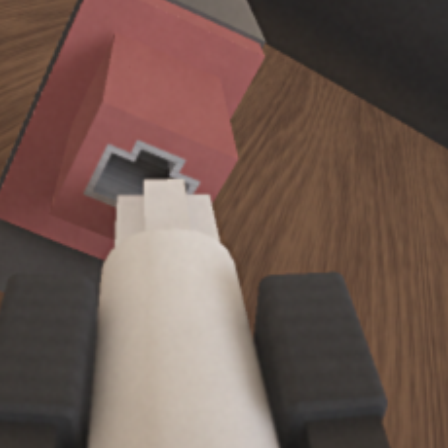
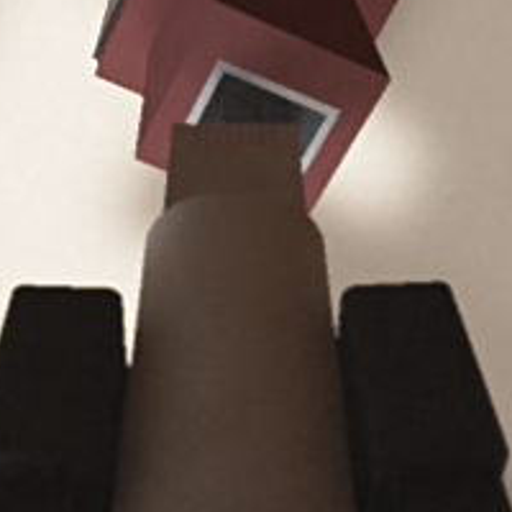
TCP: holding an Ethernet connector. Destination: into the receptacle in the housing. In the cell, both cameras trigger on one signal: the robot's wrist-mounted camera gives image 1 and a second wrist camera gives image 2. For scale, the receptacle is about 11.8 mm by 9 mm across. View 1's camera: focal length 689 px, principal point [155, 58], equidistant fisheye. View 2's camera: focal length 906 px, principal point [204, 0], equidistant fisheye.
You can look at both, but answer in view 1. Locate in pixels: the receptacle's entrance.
[141, 188]
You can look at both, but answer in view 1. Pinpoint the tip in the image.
[163, 217]
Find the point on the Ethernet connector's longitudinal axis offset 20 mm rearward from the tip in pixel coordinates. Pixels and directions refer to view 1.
[170, 307]
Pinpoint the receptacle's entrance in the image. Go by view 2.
[261, 120]
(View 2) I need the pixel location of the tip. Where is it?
[234, 151]
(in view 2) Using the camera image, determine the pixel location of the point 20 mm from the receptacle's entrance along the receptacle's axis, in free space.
[275, 231]
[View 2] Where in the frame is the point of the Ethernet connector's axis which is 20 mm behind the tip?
[234, 297]
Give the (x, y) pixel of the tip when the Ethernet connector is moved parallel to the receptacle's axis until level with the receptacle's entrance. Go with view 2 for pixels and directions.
[232, 118]
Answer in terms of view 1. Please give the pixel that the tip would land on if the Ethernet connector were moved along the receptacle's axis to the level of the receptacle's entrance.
[163, 189]
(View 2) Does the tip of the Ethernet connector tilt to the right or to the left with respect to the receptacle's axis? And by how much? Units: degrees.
2 degrees right
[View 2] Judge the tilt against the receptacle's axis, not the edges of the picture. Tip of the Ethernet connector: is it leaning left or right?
Right.
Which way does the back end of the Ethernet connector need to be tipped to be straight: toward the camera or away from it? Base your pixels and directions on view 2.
The back end needs to be tipped toward the camera.
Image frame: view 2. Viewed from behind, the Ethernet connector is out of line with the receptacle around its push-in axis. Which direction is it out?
Counterclockwise
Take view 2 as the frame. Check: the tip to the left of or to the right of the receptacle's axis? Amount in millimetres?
2.9 mm left
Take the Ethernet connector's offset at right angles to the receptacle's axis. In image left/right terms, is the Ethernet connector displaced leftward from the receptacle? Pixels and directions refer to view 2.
Yes
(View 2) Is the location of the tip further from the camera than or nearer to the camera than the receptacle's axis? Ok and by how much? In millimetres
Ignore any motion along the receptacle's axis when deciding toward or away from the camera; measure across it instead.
0.6 mm nearer
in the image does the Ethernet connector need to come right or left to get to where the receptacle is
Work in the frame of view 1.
left
